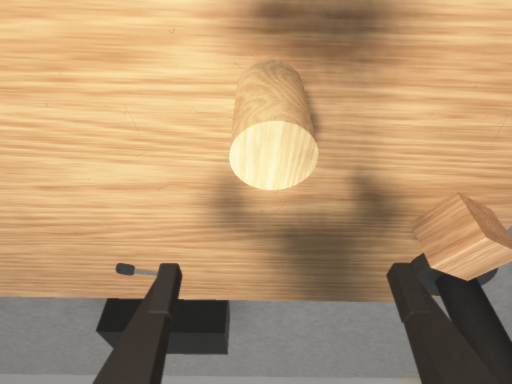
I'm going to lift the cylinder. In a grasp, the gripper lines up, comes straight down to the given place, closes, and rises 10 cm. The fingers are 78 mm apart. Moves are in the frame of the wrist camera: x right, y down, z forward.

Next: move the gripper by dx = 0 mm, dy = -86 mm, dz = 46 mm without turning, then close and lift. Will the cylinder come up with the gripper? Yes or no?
No

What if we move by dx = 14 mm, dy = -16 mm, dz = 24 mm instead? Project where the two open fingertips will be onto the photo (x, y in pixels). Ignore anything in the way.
(225, 220) and (396, 219)

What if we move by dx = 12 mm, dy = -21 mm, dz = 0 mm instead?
(211, 213) and (419, 212)
